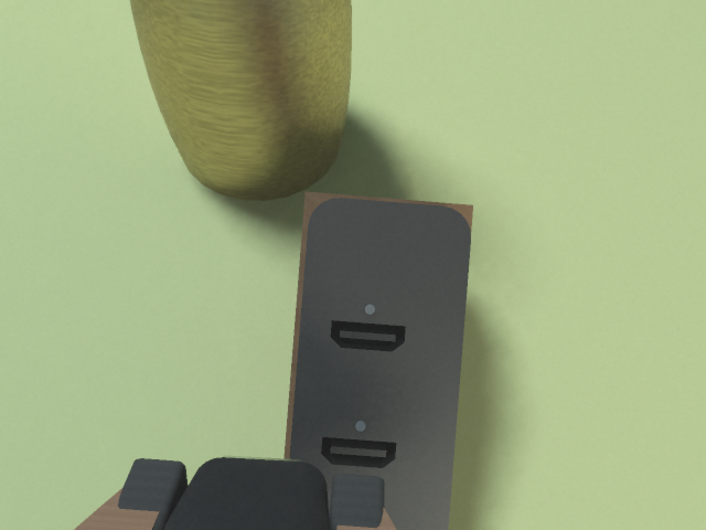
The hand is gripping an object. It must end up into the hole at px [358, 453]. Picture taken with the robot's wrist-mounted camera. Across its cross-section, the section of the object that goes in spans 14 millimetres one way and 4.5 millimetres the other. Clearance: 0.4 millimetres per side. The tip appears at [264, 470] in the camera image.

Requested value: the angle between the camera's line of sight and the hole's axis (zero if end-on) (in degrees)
16.1°

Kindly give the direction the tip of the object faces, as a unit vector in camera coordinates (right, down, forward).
[-0.08, 0.00, 1.00]

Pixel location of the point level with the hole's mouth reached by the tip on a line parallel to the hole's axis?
[278, 440]
